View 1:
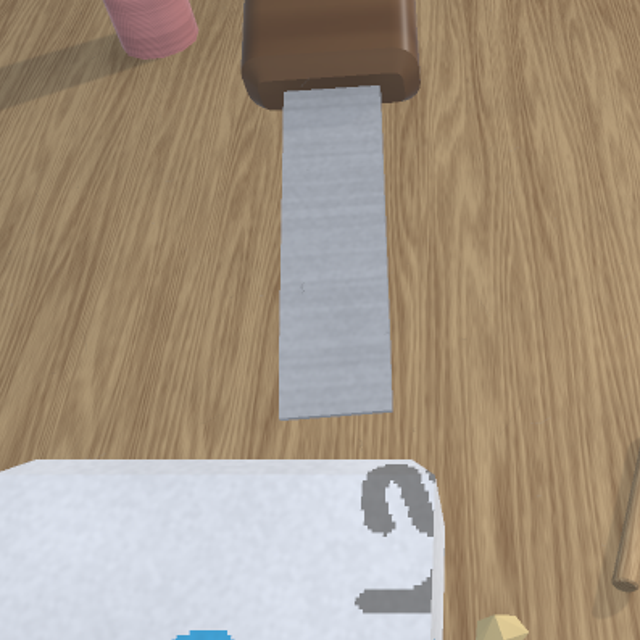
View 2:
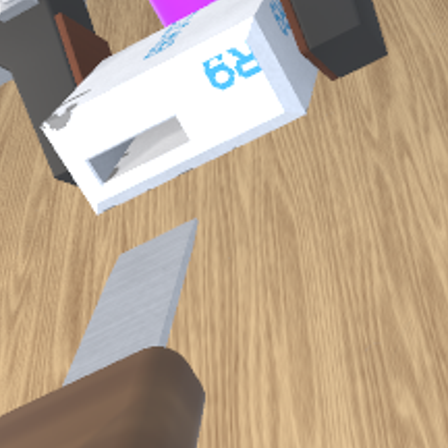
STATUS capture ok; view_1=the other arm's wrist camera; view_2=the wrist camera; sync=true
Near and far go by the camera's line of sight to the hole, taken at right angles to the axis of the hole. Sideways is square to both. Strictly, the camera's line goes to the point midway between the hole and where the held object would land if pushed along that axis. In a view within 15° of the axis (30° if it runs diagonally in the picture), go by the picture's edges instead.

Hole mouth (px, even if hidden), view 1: [312, 487]
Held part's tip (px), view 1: [336, 415]
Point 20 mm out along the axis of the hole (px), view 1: [328, 294]
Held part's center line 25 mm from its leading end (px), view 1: [333, 219]
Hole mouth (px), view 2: [138, 151]
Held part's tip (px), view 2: [158, 238]
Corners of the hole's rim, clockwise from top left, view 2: [87, 160], [175, 117], [190, 142], [102, 184]
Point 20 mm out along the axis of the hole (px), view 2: [103, 205]
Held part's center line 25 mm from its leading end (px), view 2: [130, 320]
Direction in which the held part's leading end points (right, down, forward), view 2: [0.00, -0.40, 0.91]
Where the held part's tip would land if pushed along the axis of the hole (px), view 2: [174, 206]
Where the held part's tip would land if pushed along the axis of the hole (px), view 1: [328, 517]
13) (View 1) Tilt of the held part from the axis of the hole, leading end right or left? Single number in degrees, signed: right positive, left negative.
4
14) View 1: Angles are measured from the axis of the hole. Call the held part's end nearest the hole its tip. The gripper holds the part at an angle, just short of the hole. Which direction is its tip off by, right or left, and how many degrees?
Right, 4 degrees
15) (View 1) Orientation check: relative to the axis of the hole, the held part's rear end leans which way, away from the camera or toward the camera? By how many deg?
1° away
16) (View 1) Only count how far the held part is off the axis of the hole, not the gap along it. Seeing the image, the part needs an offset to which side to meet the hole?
The left
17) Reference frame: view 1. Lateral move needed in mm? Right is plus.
-1.7 mm
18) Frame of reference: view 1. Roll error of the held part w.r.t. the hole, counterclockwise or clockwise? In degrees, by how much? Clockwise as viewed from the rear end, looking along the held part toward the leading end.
0°
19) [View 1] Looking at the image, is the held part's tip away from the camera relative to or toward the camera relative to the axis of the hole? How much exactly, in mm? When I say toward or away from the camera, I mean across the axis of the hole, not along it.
9.4 mm away
